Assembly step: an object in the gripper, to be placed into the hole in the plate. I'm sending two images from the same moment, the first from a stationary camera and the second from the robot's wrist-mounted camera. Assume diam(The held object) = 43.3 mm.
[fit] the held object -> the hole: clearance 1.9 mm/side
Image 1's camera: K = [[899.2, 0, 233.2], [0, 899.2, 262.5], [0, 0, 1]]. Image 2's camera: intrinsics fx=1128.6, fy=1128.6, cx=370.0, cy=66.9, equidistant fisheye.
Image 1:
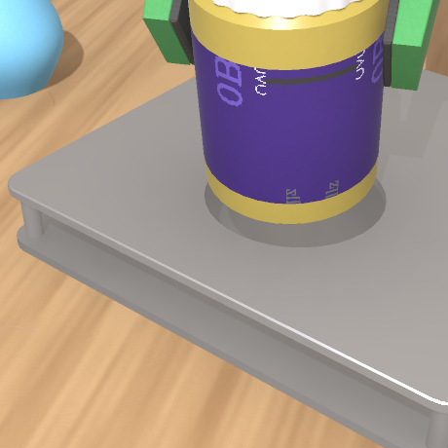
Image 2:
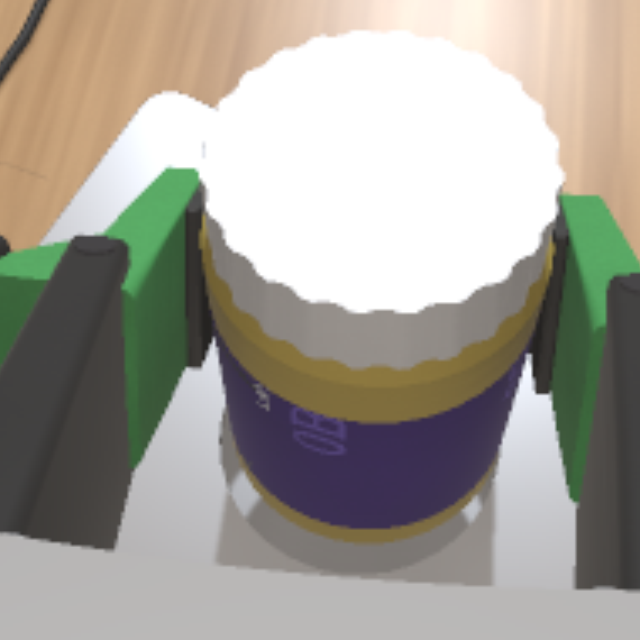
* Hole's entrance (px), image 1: (294,193)
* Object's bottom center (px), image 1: (291,170)
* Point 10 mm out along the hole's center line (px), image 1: (296,160)
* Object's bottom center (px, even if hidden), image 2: (366,423)
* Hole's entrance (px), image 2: (359,437)
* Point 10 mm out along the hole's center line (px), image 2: (358,420)
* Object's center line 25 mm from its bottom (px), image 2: (371,348)
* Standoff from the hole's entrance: 7.1 mm
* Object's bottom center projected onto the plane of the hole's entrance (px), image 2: (367,435)
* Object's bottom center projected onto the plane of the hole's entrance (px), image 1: (290,194)
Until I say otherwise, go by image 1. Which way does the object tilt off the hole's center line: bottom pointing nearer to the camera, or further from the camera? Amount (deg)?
9.2° further
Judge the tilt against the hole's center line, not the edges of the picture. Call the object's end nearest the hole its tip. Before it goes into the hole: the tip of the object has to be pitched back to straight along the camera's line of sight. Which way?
Toward the lens
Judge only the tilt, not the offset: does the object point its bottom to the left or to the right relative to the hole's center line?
Right
